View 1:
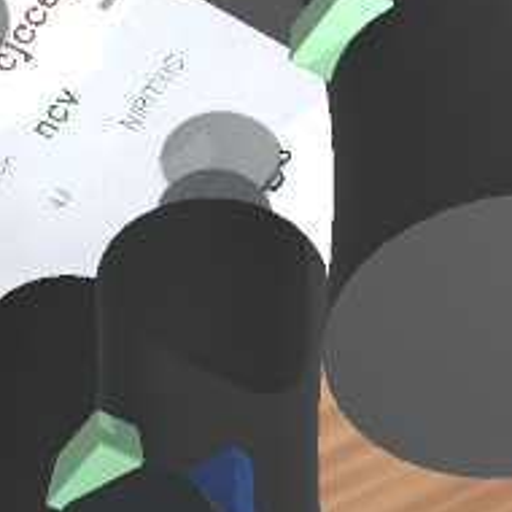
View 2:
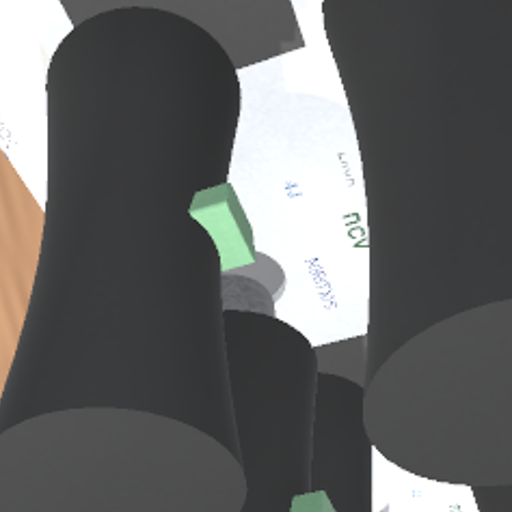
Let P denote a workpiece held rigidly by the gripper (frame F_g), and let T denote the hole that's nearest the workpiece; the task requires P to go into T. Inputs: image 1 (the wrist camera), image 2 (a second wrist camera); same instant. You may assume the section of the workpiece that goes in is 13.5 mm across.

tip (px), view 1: (214, 212)
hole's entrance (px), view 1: (220, 164)
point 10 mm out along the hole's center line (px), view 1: (220, 217)
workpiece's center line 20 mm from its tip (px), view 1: (210, 335)
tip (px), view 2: (230, 305)
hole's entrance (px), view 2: (240, 286)
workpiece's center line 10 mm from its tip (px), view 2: (230, 354)
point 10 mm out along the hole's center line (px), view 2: (240, 333)
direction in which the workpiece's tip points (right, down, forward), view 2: [-0.01, -0.82, 0.58]
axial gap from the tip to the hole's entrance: 6 mm
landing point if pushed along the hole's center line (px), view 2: (230, 276)
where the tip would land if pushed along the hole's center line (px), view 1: (214, 180)
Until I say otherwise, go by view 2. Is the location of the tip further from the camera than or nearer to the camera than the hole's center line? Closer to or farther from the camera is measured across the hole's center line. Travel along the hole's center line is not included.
nearer
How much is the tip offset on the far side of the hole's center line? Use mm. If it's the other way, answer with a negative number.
-2
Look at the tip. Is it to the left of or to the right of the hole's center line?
left
